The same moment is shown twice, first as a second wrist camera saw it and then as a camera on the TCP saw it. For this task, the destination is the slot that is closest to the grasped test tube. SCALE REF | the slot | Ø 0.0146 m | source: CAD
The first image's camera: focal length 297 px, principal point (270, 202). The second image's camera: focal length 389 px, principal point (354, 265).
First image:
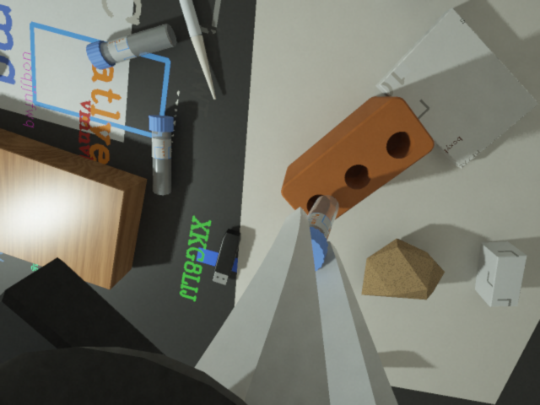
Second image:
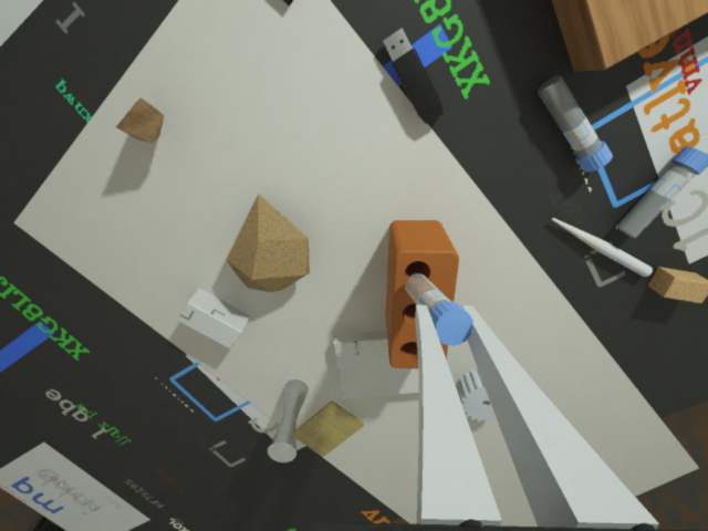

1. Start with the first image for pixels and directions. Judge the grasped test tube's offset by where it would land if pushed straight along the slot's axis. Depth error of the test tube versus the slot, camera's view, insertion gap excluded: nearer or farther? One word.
nearer
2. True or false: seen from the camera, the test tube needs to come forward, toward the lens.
False
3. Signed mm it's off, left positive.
-4.7 mm
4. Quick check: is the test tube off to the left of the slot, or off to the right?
It's off to the right.
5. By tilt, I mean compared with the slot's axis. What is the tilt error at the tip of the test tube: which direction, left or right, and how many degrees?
Right, 13°
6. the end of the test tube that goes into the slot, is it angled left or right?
right
